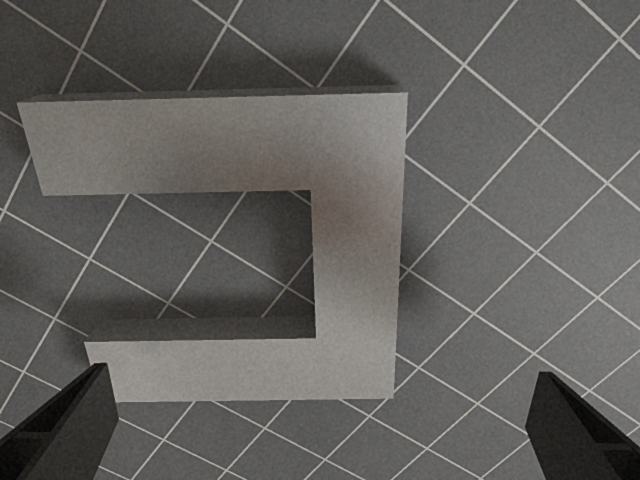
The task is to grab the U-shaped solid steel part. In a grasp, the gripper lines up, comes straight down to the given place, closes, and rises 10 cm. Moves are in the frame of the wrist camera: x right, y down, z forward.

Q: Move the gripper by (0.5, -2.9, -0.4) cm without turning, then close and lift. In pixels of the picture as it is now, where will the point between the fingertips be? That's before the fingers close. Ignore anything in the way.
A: (343, 277)

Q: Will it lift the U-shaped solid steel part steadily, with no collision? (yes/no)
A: no

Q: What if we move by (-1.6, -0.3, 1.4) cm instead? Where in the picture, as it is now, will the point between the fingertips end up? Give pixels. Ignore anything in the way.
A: (263, 367)
